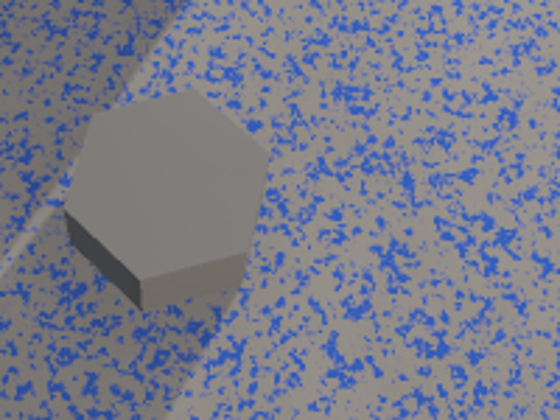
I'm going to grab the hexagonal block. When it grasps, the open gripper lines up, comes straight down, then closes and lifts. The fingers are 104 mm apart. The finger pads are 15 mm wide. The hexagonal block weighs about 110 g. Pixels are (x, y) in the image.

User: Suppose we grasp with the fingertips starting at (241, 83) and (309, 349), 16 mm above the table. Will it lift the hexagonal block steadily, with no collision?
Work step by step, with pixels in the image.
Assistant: Way in: clear.
The fingers overlap it by 18 mm from their tips.
They meet a corner or a slope.
That's too steep for friction to hold.
Answer: No.
